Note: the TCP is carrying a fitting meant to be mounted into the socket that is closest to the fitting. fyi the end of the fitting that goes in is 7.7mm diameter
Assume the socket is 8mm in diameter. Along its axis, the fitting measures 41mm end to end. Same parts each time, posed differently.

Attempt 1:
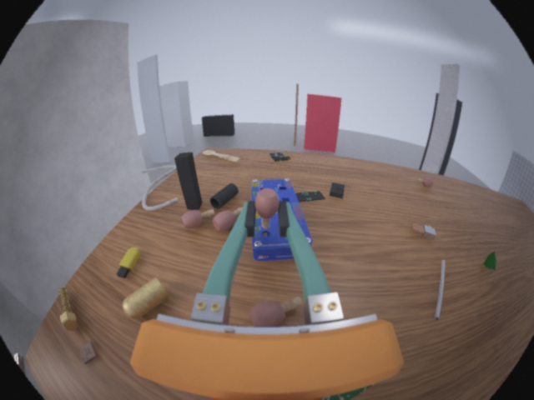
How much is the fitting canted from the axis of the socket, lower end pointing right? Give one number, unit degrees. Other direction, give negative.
-2

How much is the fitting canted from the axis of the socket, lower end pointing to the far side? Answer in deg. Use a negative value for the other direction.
4

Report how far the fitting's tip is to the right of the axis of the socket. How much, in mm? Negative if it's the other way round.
0
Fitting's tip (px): (265, 226)
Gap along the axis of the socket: 6 mm

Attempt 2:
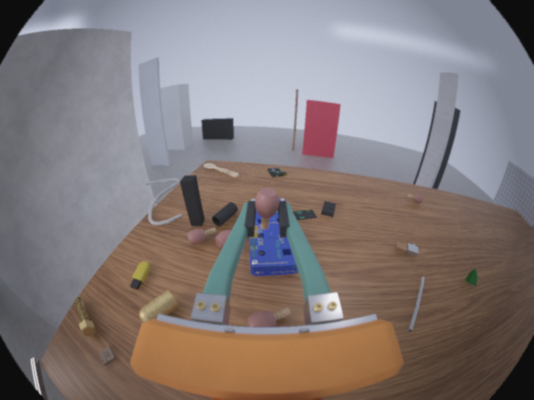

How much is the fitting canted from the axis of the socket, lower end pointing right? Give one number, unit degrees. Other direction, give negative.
-3

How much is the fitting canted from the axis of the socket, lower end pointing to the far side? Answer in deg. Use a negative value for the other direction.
0

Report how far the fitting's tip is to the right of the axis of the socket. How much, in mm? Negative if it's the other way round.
3
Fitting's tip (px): (264, 227)
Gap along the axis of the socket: 44 mm

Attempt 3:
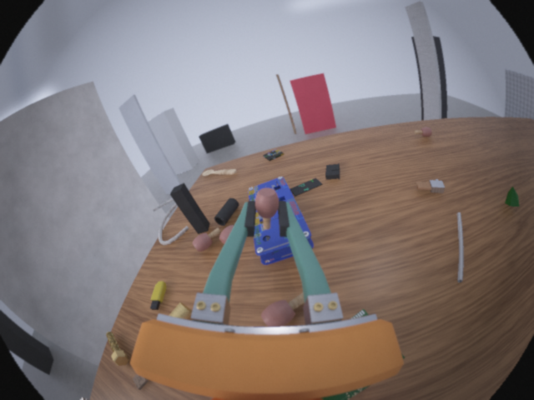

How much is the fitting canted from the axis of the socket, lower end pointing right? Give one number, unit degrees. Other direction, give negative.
-18

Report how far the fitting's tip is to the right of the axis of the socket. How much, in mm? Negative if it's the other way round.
6
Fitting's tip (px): (267, 227)
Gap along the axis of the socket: 15 mm

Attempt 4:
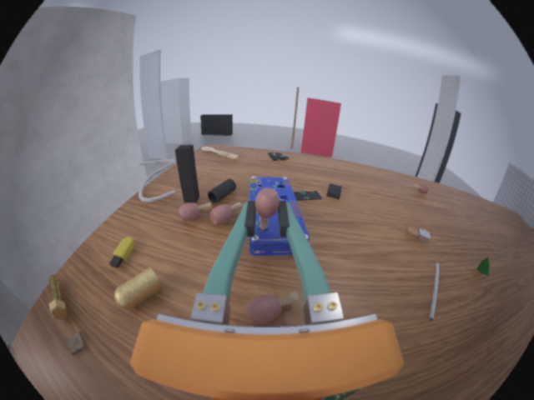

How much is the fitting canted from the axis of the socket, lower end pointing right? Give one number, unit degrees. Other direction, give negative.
-4

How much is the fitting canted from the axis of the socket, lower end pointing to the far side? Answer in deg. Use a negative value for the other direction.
0

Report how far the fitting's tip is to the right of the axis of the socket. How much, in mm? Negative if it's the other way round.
0
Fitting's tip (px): (263, 226)
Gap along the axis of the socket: 2 mm

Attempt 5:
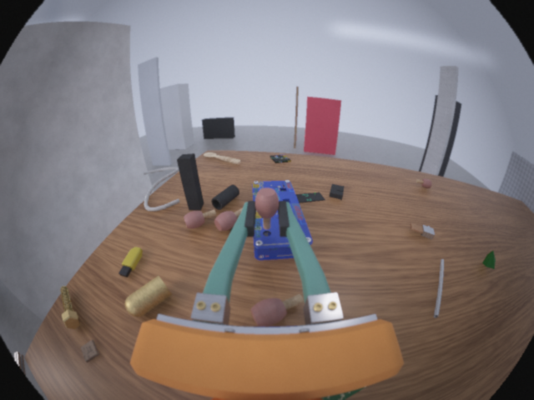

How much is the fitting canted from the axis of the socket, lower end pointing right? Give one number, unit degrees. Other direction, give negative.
0

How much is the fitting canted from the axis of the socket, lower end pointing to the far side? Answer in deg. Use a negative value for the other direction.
0

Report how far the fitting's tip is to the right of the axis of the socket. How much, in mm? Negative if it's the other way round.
0
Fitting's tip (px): (267, 227)
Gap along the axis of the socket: 9 mm
